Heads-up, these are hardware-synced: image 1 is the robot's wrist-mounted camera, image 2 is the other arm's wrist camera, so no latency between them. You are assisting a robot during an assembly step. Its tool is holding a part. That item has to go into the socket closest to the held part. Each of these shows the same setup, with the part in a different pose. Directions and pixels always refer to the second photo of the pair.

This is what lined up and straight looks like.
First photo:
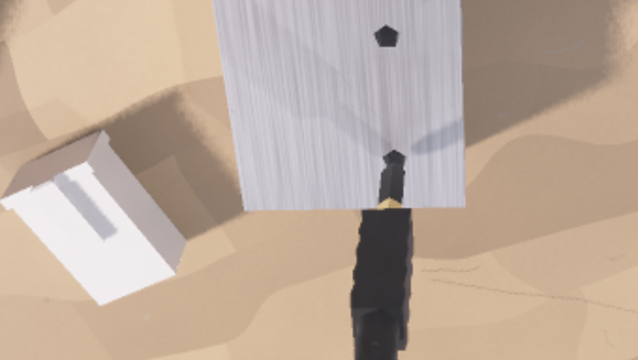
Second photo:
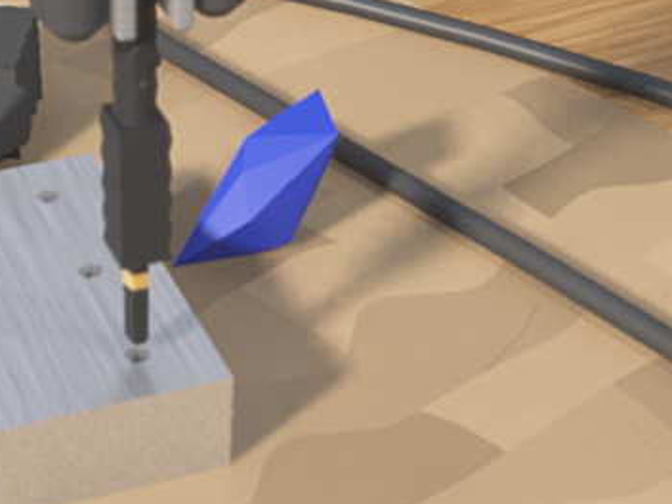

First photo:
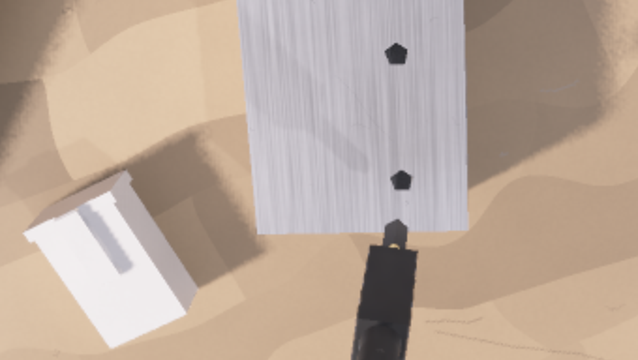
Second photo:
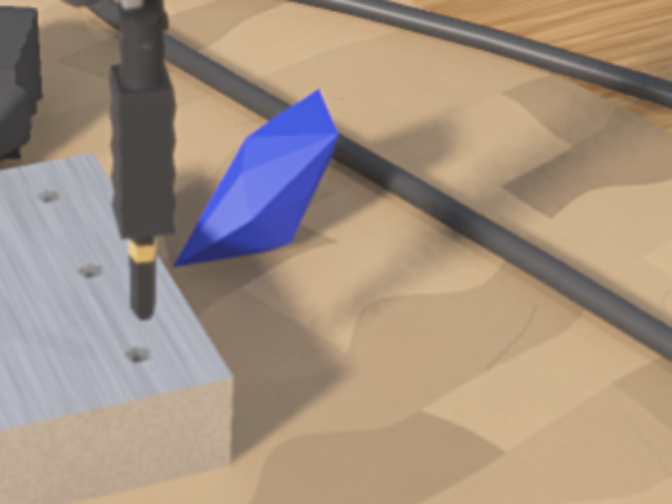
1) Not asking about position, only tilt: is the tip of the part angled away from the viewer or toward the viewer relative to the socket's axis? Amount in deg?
0°
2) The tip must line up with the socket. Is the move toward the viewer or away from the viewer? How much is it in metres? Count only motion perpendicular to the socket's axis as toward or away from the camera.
away, 0.0034 m
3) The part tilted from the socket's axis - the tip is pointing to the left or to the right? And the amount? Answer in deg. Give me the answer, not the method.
0°
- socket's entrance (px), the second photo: (138, 354)
